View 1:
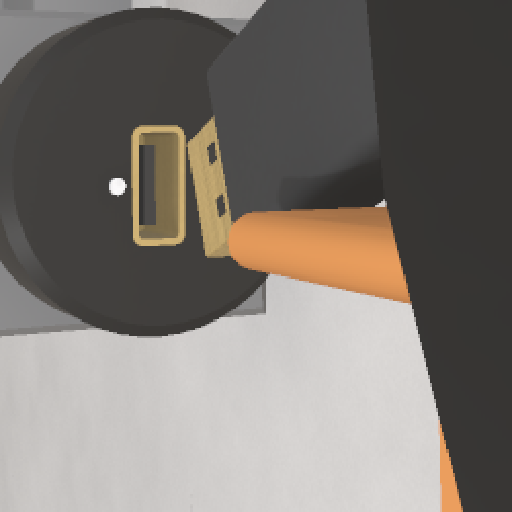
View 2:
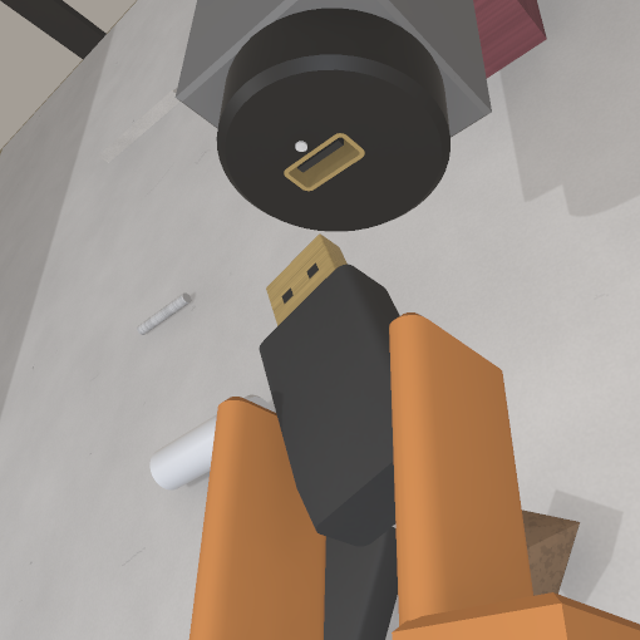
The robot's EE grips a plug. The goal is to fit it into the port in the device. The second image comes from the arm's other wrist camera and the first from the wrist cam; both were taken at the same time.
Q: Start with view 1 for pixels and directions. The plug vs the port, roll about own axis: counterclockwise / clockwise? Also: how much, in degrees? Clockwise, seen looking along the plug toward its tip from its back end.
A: counterclockwise, 0.1 degrees
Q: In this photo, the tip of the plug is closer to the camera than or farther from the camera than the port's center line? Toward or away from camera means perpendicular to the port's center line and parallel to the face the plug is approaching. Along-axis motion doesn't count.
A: closer
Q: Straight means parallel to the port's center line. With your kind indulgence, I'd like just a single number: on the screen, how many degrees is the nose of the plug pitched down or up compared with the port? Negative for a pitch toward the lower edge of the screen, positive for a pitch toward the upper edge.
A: -21.8°
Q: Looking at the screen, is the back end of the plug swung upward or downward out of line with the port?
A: upward
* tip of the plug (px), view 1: [216, 199]
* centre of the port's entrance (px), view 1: [159, 185]
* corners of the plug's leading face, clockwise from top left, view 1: [186, 143], [226, 143], [246, 255], [204, 258]
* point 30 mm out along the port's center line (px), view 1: [270, 193]
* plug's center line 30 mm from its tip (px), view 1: [356, 69]
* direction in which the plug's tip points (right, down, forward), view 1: [-0.41, 0.42, 0.81]
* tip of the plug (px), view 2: [302, 267]
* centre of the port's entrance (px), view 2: [323, 163]
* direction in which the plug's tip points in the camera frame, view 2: [-0.28, -0.61, 0.74]
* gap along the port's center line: 24 mm
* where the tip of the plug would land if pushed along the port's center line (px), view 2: [308, 155]
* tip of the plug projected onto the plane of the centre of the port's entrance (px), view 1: [134, 191]
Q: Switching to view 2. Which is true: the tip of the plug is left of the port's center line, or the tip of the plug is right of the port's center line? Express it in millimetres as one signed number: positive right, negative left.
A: -3
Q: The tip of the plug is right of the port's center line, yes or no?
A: no
